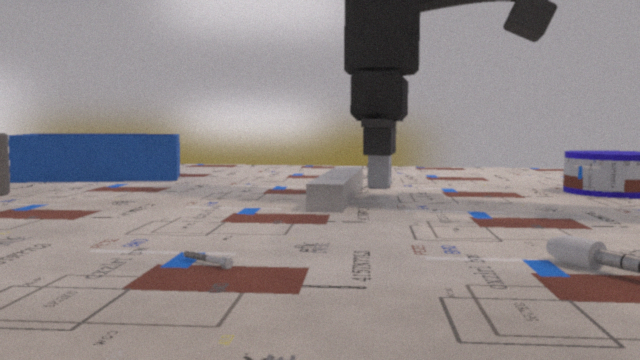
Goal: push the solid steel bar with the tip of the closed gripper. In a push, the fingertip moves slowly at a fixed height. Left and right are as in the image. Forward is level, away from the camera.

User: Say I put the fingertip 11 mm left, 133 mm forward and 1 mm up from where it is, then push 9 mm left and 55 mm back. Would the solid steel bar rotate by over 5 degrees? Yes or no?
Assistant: No
